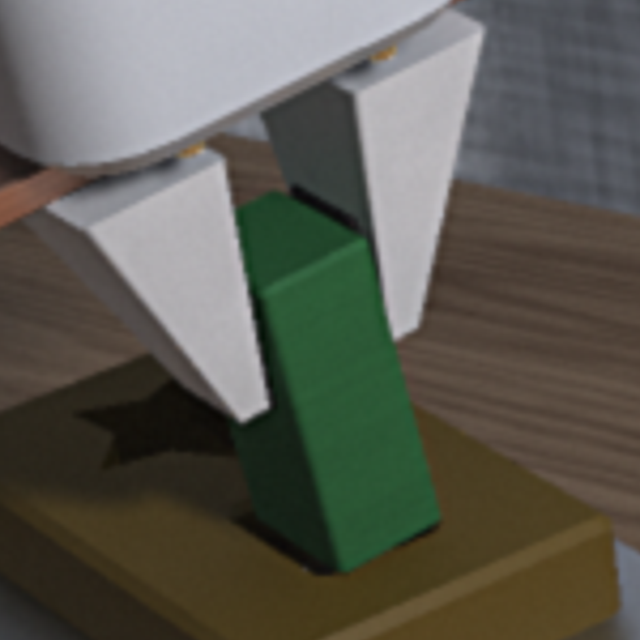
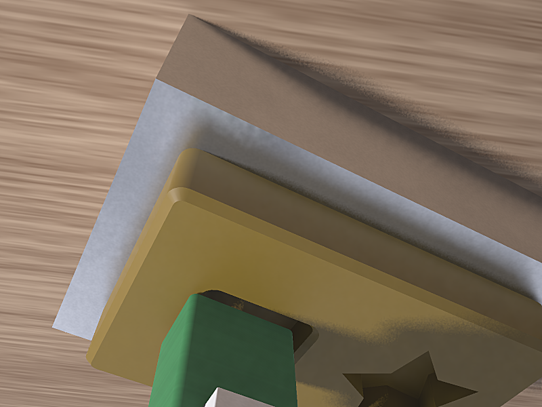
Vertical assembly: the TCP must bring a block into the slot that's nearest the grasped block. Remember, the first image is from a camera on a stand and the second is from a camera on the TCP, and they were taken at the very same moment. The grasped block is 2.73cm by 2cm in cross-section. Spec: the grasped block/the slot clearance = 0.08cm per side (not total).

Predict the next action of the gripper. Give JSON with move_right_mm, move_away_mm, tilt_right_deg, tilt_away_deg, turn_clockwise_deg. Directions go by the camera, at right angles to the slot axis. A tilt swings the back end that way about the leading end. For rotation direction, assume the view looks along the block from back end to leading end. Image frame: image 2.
{"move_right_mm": 4.5, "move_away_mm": 1.3, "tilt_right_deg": -2, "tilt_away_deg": 6, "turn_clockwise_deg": -1}
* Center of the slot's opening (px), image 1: (332, 518)
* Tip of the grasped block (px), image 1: (349, 520)
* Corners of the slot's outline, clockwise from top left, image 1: (228, 511), (339, 464), (437, 524), (324, 574)
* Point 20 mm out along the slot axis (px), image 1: (315, 409)
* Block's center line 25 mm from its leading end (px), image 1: (312, 391)
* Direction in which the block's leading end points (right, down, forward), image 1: [0.15, 0.82, 0.55]
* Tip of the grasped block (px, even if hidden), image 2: (226, 336)
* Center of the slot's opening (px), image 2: (245, 338)
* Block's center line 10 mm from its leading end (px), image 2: (224, 368)
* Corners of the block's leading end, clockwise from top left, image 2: (194, 293), (289, 330), (255, 375), (164, 343)
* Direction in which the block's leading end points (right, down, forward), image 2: [-0.02, -0.51, 0.86]
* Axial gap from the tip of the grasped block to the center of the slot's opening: 1.3 mm
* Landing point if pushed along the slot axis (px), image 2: (227, 332)
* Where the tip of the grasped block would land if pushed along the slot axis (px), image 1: (350, 527)

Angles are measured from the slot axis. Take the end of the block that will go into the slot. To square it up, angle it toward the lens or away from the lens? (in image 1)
Toward the lens

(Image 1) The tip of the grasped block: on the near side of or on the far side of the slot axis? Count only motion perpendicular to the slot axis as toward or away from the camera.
Near side

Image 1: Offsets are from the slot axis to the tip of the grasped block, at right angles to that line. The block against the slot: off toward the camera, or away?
toward the camera
